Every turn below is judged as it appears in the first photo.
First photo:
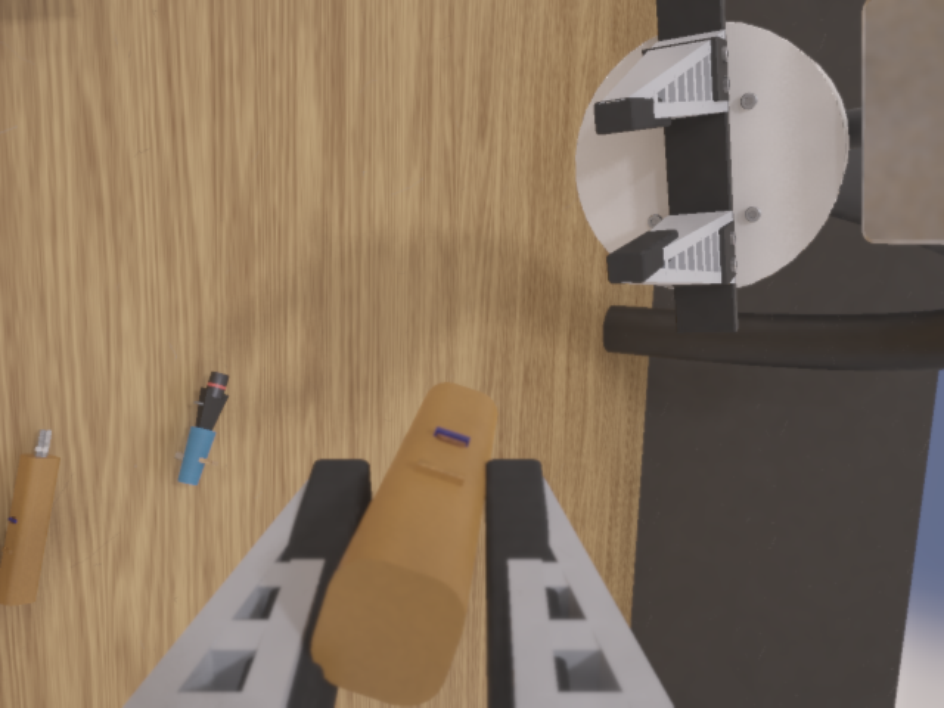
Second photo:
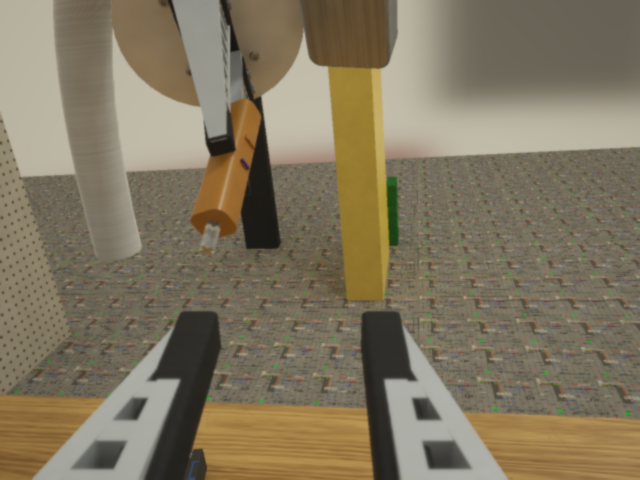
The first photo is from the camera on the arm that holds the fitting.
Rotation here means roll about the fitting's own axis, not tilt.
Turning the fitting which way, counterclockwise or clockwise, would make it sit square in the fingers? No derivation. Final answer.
counterclockwise
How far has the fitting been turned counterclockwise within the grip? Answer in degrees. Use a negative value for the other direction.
-18
